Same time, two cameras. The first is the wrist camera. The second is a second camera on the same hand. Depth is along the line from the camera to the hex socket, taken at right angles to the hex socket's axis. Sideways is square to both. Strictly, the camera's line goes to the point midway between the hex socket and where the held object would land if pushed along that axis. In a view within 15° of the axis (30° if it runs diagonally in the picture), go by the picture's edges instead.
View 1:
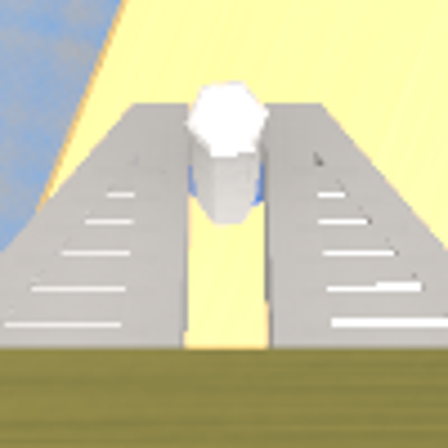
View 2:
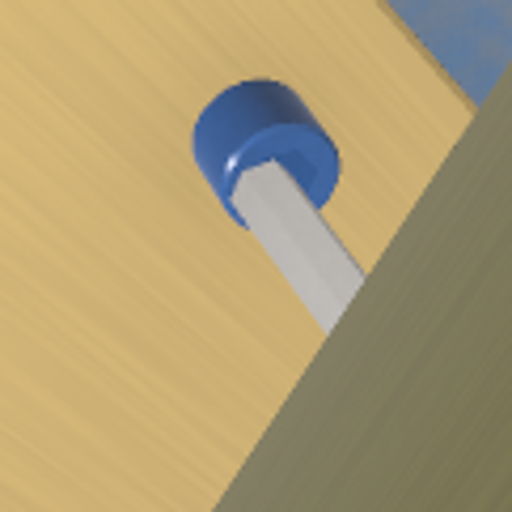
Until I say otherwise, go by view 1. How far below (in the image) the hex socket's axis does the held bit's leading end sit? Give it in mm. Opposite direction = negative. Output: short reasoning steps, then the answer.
Leading end at (226, 199), hex socket at (230, 156)
Gap along the axis ≈ 3.0 mm
Pushed straight in, it lands at (228, 197)
Its miss has a component of 41.5 px toward the bottom of the picture
Scale that way ≈ 10.98 px/mm
Offset = 41.5 / 10.98 = 3.8 mm
=> 3.8
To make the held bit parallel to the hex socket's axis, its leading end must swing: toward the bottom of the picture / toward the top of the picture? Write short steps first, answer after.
Leading end at (226, 199)
50 mm back along its center line: (226, 124)
If it were straight, that would be at (190, 232)
The difference has a component of 107.5 px toward the top of the picture
At about 15.19 px/mm, that's 107.5 / 15.19 = 7.1 mm
Its back end leans asin(7.1 / 50) = 8° that way, so its leading end points toward the bottom of the picture
=> Up
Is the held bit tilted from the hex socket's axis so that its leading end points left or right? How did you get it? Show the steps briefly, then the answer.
Leading end at (226, 199)
50 mm back along its center line: (226, 124)
If it were straight, that would be at (190, 232)
The difference has a component of 35.7 px right
At about 15.09 px/mm, that's 35.7 / 15.09 = 2.4 mm
Its back end leans asin(2.4 / 50) = 3° that way, so its leading end points left
=> Left
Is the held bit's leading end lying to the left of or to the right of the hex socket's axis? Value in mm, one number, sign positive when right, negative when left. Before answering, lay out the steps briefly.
Leading end at (226, 199), hex socket at (230, 156)
Gap along the axis ≈ 3.0 mm
Pushed straight in, it lands at (228, 197)
Its miss has a component of 2.5 px left
Scale that way ≈ 10.92 px/mm
Offset = 2.5 / 10.92 = 0.2 mm
=> -0.2
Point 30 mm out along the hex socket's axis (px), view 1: (213, 165)
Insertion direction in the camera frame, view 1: [0.03, 0.07, 1.00]
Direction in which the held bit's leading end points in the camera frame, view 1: [-0.02, 0.21, 0.98]
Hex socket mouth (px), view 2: (283, 181)
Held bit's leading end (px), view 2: (259, 185)
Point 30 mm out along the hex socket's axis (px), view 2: (433, 400)
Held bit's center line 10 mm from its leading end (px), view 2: (316, 263)
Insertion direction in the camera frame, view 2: [-0.44, -0.56, 0.70]
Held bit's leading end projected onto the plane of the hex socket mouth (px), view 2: (246, 165)
